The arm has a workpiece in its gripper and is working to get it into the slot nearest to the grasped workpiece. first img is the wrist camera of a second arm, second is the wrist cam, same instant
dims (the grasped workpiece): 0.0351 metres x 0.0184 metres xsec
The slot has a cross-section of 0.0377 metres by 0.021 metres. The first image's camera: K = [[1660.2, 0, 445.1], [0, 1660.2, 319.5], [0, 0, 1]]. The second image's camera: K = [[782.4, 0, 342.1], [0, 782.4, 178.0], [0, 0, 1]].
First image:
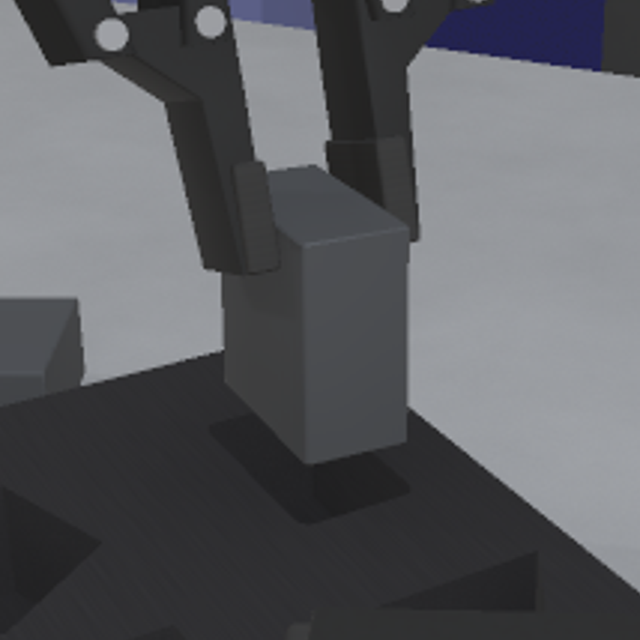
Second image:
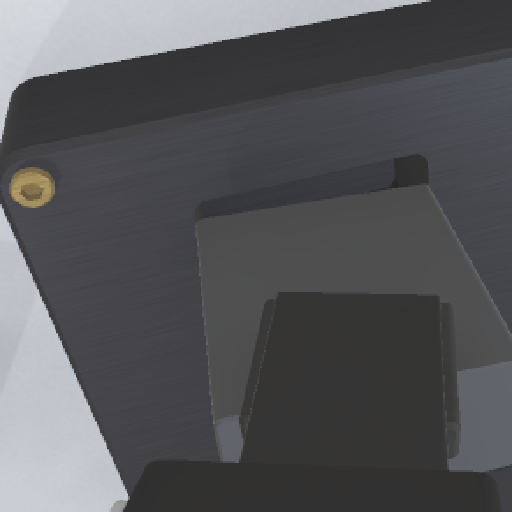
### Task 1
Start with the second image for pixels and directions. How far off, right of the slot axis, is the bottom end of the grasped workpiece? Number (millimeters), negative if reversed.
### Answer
-1.2
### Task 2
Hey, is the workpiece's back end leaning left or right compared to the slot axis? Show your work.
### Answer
Leading end at (318, 248)
10 mm back along its center line: (331, 290)
If it were straight, that would be at (333, 292)
The difference has a component of 2.0 px left
At about 7.01 px/mm, that's 2.0 / 7.01 = 0.3 mm
Its back end leans asin(0.3 / 10) = 2° that way, so its leading end points right
Answer: Left
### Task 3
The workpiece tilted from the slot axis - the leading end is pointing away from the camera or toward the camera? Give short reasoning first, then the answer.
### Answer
If it were straight, the workpiece would be seen about 41° from end-on
It's seen about 39° from end-on
Its back end leans 41 - 39 = 2° toward the camera, so its leading end points away from the camera
Answer: Away
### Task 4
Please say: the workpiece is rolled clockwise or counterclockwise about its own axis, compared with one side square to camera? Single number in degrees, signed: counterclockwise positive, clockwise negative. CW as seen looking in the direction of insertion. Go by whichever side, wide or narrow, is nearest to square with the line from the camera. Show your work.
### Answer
Across its leading end, its midline runs from (203, 268) to (428, 230)
Square to the camera, that would run from (208, 282) to (427, 215)
So it's rolled about 10° clockwise
Answer: -10
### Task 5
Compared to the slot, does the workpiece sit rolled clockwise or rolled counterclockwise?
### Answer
Clockwise
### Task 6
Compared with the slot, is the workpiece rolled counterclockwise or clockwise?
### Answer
Clockwise
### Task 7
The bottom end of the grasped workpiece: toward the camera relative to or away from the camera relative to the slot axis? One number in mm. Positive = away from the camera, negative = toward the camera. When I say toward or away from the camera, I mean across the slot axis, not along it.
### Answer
-2.6
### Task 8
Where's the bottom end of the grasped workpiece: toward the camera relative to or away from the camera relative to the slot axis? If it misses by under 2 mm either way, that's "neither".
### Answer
Toward
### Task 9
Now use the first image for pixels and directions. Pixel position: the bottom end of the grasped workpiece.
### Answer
(313, 411)
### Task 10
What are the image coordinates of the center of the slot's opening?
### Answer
(306, 457)
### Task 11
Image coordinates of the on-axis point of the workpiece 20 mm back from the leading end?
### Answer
(311, 302)
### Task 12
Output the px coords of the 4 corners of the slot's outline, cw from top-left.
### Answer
(202, 426), (309, 396), (417, 491), (302, 527)
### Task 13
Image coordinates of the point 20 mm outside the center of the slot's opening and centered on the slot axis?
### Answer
(303, 352)
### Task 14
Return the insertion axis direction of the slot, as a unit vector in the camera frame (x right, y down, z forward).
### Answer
[-0.01, 0.90, 0.43]
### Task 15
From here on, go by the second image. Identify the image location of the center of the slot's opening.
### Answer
(319, 229)
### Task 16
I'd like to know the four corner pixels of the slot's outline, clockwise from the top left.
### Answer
(191, 203), (427, 151), (431, 251), (217, 303)
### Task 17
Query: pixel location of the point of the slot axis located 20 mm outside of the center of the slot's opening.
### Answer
(350, 312)
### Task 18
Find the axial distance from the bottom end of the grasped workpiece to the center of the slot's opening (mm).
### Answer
7.5 mm
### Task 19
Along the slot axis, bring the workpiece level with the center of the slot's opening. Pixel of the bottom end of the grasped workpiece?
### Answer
(308, 220)
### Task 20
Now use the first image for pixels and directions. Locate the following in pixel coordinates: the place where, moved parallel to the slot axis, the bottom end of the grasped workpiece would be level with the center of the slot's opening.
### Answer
(314, 450)
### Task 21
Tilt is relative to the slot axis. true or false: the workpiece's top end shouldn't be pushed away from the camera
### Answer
true
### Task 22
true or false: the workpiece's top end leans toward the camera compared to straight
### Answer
false
